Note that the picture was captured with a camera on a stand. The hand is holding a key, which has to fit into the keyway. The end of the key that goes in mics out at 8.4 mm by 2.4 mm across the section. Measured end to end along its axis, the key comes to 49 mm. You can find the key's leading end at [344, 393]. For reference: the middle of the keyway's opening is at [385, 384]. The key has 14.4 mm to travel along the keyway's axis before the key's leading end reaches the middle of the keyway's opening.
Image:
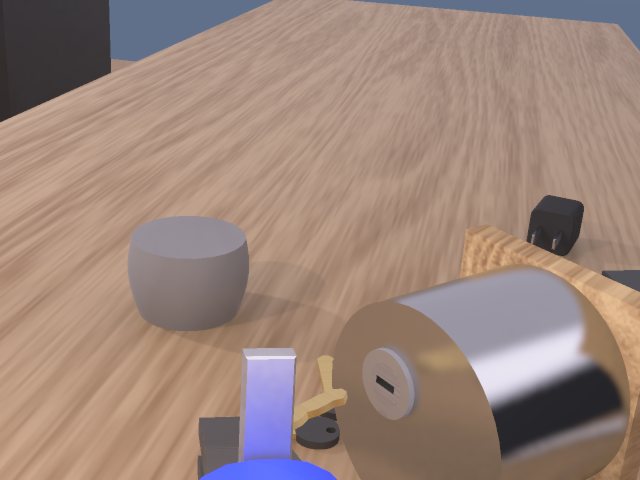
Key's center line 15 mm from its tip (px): [306, 413]
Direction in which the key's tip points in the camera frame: [0.80, -0.32, 0.51]
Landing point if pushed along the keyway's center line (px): [379, 380]
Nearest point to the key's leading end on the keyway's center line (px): [350, 397]
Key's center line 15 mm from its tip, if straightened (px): [306, 406]

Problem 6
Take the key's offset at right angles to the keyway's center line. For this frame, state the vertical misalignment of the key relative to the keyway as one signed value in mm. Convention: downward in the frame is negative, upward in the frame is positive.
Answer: +1.7 mm

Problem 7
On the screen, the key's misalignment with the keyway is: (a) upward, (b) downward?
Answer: (a) upward

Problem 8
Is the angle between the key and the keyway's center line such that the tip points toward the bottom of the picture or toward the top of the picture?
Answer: Up

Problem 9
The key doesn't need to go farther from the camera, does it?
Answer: No, it doesn't.

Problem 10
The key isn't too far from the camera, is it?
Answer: Yes, it is.

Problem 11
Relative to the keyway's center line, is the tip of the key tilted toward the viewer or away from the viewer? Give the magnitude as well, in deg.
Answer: Toward, 5°
